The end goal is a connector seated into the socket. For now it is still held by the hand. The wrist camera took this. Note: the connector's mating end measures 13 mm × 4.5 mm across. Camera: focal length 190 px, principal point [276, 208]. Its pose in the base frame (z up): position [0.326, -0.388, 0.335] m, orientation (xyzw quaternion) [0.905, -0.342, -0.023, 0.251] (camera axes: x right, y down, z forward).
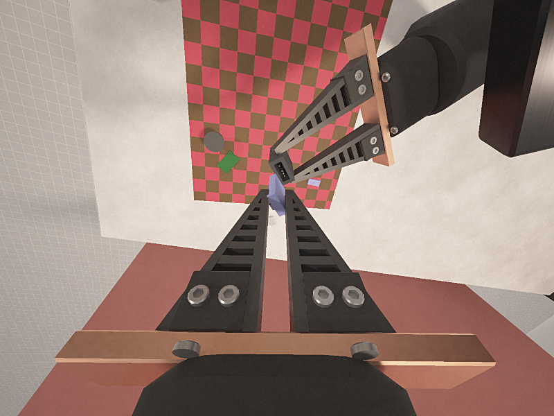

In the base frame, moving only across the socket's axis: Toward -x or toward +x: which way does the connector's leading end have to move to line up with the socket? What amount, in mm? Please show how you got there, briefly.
Move to the right ≈ 3.2 mm, along [0.78, -0.62, 0.14]
Move away from the viewer ≈ -5.0 mm, along [-0.61, -0.79, -0.11]
x: 3.2 × 0.78 + -5.0 × -0.61 = 5.5 mm
So: +x, 5.5 mm
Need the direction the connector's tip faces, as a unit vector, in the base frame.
[0.18, 0.01, -0.98]
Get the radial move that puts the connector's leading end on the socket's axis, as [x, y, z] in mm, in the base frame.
[5.6, 2.0, 1.0]
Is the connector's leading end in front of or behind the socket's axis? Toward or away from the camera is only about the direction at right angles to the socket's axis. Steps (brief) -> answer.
Tip at [277, 182], socket at [282, 172]
Gap along the axis ≈ 5.4 mm
Pushed straight in, it lands at [277, 179]
Its miss has a component of 7.0 px away from the viewer
Scale that way ≈ 1.38 px/mm
Offset = 7.0 / 1.38 = 5.1 mm
So: behind
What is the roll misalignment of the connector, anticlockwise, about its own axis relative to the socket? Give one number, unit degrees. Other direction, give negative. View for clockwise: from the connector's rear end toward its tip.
+1
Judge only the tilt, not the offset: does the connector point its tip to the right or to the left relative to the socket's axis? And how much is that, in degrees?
0°
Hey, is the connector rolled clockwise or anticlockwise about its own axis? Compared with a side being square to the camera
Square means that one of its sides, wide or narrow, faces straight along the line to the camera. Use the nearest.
anticlockwise
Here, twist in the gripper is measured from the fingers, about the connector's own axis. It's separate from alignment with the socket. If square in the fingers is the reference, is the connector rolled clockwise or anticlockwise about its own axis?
anticlockwise
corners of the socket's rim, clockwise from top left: [273, 165], [281, 161], [290, 178], [283, 182]
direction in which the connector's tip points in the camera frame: [0.00, -0.58, 0.82]
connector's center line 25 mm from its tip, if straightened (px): [277, 204]
